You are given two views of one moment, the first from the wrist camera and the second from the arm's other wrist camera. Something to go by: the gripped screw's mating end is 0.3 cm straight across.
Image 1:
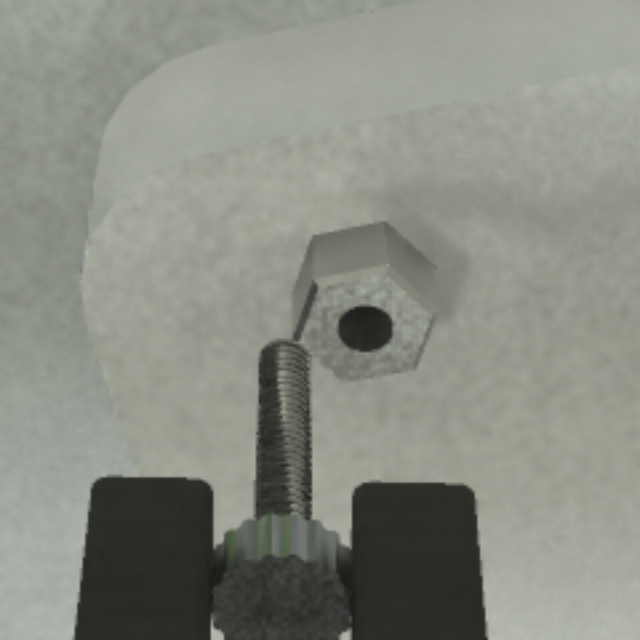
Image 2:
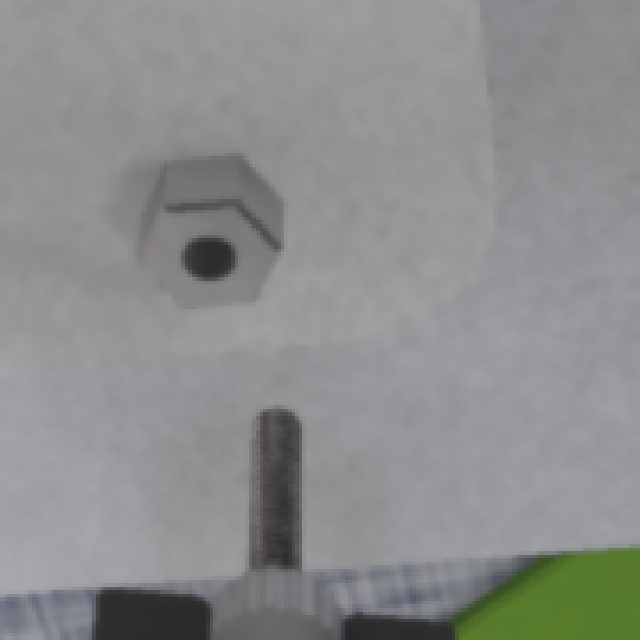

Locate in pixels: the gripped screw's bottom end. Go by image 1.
x=285, y=357
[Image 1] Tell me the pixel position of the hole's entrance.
x=365, y=328
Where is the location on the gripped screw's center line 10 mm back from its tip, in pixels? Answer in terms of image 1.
x=283, y=479
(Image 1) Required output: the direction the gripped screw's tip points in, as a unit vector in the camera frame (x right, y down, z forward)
[0.03, -0.49, 0.87]
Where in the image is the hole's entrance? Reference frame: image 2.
x=209, y=258
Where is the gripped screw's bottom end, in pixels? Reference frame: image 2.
x=276, y=426
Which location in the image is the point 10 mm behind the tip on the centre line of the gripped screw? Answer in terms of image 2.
x=275, y=539
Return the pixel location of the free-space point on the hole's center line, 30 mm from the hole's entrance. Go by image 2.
x=182, y=616
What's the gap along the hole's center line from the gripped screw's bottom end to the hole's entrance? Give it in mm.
9.4 mm
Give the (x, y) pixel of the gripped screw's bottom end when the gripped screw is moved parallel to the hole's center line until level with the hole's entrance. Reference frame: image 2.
x=279, y=327
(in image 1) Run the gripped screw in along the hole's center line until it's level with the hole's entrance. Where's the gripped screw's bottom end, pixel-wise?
x=285, y=263
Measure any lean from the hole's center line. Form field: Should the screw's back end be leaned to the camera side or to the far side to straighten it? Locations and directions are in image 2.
The back end should be leaned 3° to the far side.
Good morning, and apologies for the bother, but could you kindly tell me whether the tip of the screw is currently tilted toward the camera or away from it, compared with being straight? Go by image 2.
Away
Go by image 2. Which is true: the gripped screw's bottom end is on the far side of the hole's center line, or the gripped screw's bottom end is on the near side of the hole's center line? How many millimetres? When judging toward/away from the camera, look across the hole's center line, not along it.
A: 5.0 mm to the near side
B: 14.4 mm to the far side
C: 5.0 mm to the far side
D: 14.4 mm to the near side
C
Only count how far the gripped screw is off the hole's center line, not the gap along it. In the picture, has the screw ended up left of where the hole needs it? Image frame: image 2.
No
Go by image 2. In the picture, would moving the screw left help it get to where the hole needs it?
Yes
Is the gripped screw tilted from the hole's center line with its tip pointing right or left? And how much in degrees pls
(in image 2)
Left, 1°
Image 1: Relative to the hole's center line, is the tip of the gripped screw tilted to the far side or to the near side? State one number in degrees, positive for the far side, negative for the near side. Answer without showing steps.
-3
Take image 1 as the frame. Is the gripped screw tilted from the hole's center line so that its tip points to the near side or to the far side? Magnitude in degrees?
Near side, 3°
